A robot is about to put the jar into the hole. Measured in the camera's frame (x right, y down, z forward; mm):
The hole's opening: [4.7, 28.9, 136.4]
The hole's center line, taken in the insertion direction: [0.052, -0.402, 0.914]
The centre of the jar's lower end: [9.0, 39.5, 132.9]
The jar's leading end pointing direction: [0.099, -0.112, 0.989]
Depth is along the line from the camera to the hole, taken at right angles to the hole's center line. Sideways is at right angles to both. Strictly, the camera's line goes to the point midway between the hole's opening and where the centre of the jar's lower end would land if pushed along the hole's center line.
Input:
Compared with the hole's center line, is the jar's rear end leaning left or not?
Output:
yes

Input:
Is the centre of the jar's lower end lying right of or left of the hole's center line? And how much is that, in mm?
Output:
right, 5 mm

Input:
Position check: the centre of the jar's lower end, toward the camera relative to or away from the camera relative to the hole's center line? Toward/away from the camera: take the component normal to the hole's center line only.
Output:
away

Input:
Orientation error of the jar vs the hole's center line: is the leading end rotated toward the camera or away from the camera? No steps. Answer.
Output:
away
